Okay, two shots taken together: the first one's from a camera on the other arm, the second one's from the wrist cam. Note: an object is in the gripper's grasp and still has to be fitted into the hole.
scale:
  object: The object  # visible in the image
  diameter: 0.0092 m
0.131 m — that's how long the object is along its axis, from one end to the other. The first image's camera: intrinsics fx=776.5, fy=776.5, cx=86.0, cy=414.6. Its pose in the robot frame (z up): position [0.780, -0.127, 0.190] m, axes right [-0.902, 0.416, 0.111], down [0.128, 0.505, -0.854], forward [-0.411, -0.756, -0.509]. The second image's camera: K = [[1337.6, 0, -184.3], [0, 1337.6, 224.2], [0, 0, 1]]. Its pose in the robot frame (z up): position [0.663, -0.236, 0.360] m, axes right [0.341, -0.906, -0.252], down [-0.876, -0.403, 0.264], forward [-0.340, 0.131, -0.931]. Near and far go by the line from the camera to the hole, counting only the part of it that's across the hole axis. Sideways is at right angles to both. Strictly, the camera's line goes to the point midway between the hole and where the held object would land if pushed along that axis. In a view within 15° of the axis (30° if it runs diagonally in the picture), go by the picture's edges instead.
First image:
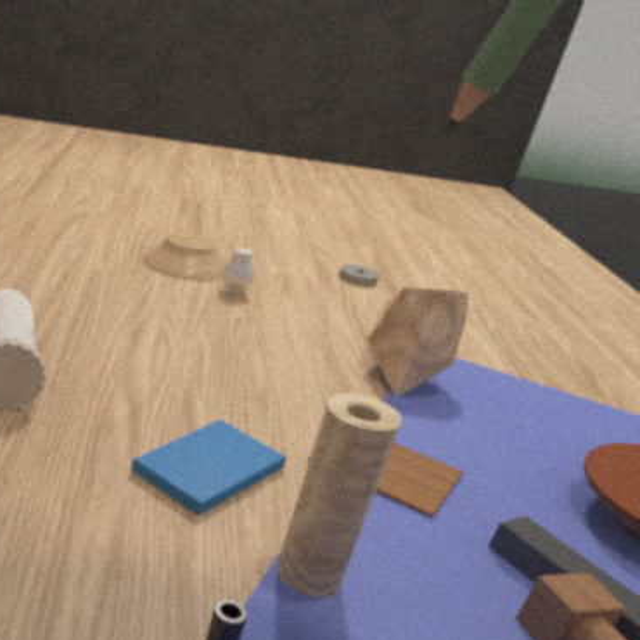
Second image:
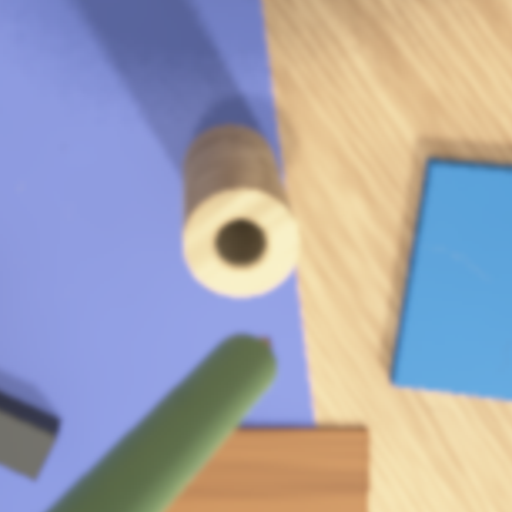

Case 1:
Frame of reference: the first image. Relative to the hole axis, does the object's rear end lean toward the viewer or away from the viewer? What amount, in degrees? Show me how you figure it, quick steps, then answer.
If it were straight, the object would be seen about 83° from end-on
It's seen about 77° from end-on
Its rear end leans 83 - 77 = 6° toward the viewer, so its leading end points away from the viewer
=> Toward, 6°
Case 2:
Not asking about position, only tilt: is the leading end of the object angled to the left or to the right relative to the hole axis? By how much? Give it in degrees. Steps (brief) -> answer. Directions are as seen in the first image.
Leading end at [448, 129]
20 mm back along its center line: [500, 53]
If it were straight, that would be at [476, 45]
The difference has a component of 25.7 px to the right
At about 4.39 px/mm, that's 25.7 / 4.39 = 5.9 mm
Its rear end leans asin(5.9 / 20) = 17° that way, so its leading end points to the left
=> Left, 17°
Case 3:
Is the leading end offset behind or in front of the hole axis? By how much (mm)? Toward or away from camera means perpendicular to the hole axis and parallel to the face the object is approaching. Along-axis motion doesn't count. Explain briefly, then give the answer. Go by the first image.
The first image: leading end at [448, 129], hole at [364, 411]
The second image: leading end at [268, 339], hole at [240, 243]
Let g be the gap along the axis, d the offset away from the first image's camera, and s the offset to the right in the first image
s ≈ -3.0 mm
In the first image it looks 76.0 mm out along the axis: 0.9 g + 0.44 d = 76.0
In the second image it looks 14.8 mm out along the axis: 0.28 g + 0.95 d + 0.11 s = 14.8
Solving: g = 89.6 mm, d = -10.5 mm
=> In front, 10.5 mm
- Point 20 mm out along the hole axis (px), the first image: [382, 357]
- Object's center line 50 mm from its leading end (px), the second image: [155, 459]
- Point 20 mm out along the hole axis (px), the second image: [245, 271]
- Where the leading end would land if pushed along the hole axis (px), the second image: [241, 194]
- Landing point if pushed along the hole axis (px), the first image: [350, 422]
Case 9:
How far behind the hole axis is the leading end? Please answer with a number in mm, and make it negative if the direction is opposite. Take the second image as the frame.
-10.7
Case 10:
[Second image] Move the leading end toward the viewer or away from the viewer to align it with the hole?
Away
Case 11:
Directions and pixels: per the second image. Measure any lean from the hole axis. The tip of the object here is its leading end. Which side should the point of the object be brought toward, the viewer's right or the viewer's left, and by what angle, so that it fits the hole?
The viewer's left, 18°
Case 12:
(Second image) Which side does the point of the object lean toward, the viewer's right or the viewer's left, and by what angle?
The viewer's right, 18°
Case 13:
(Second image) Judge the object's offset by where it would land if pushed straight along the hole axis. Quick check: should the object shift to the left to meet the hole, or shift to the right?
It should shift to the left.
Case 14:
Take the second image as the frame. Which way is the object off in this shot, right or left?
It's off to the right.
